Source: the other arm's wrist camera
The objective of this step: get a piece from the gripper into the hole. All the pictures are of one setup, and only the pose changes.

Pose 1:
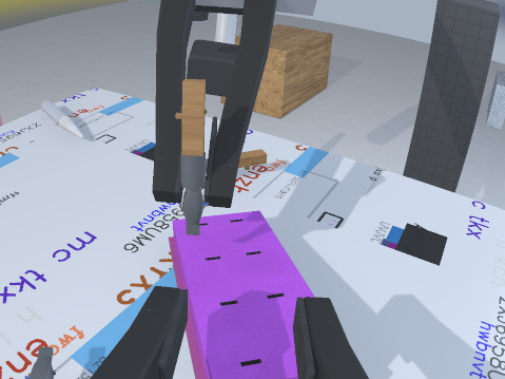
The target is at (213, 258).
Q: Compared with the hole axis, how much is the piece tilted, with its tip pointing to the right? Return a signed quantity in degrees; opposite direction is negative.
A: -3

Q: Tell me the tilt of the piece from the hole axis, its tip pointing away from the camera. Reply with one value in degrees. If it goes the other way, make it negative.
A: 0

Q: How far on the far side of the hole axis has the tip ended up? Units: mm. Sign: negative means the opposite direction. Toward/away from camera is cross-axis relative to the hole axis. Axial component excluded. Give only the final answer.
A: -3.6
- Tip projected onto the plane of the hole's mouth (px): (194, 263)

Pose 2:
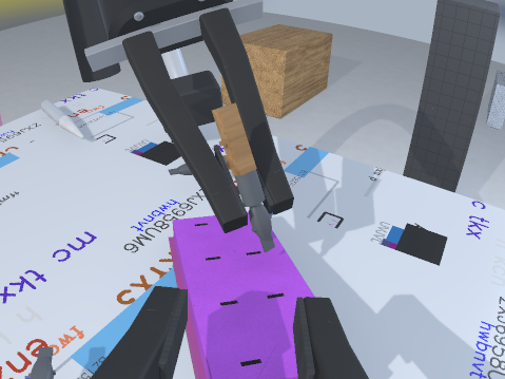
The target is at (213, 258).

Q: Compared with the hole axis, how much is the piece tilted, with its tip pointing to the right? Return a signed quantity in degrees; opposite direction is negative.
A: 18

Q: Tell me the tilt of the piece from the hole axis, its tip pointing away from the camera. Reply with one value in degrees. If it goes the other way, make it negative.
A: -9

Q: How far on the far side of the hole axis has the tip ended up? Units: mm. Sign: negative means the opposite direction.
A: -1.9
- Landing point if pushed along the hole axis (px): (269, 261)

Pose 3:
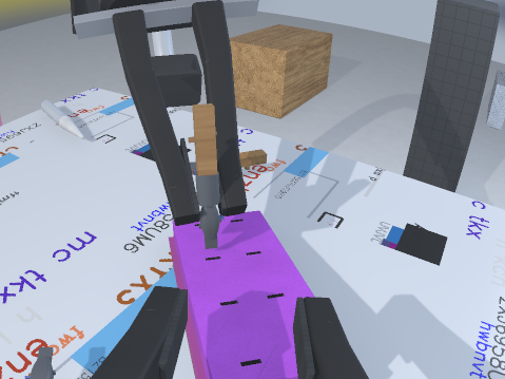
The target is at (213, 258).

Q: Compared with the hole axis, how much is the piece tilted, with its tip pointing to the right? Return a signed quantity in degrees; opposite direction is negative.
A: 2

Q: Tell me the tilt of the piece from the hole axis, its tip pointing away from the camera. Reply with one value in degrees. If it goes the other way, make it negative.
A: -1

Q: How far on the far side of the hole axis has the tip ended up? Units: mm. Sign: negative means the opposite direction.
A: 3.5
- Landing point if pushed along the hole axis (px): (211, 254)

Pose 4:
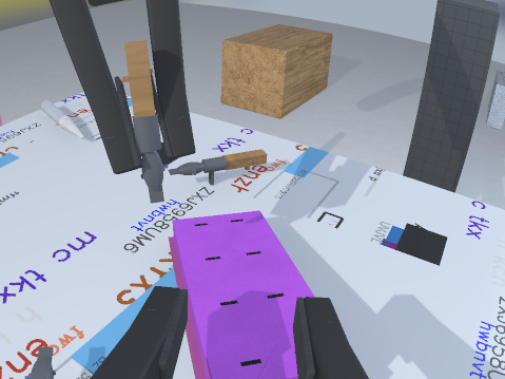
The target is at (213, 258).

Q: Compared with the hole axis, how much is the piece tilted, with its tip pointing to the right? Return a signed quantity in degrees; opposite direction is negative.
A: 4

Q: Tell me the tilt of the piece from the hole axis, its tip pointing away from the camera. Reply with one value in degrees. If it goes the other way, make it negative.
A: -3

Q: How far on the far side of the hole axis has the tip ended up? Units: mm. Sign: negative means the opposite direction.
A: -2.2
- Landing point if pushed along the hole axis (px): (163, 264)

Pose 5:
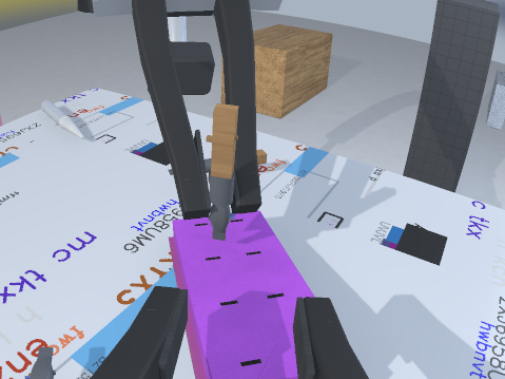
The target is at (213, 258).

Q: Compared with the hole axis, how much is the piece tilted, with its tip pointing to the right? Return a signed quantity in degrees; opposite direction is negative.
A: -3

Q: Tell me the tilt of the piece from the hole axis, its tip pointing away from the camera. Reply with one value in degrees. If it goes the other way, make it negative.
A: 14

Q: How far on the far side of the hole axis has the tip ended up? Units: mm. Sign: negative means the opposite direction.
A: 3.5
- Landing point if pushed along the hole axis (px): (219, 253)

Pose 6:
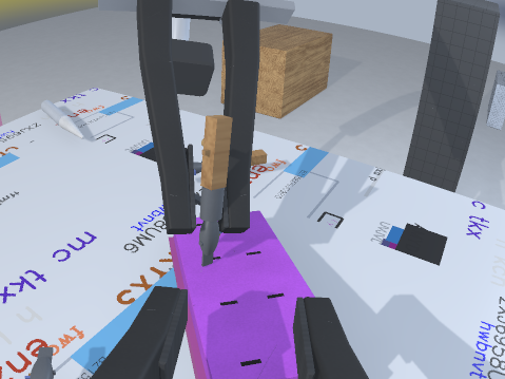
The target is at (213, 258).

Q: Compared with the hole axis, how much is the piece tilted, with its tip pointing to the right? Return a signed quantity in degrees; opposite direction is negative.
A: -6

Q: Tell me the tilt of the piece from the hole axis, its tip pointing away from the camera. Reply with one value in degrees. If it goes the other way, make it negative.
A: -4

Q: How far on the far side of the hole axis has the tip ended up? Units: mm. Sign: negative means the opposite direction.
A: -5.3
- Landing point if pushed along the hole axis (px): (207, 265)

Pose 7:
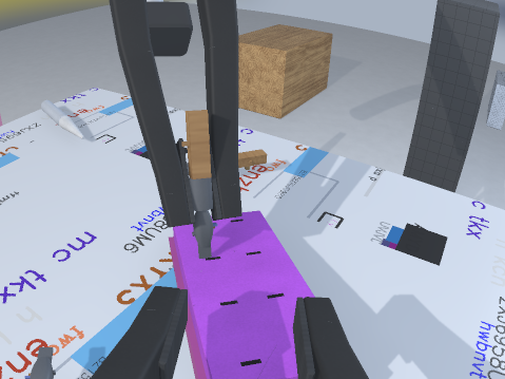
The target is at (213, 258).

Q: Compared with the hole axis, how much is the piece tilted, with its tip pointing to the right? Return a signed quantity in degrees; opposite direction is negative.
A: 2

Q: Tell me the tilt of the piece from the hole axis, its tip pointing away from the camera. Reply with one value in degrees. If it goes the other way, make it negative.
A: -13

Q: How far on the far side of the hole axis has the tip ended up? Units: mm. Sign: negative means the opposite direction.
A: -0.7
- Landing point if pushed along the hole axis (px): (205, 259)

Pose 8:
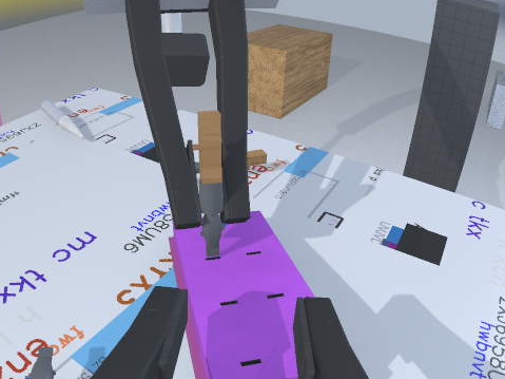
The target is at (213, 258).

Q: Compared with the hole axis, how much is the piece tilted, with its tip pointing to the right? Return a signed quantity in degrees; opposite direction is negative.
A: 0

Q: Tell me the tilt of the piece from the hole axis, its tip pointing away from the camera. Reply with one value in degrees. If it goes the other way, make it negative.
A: 0

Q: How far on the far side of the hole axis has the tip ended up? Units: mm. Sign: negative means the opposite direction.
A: 0.0
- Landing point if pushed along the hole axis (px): (213, 258)
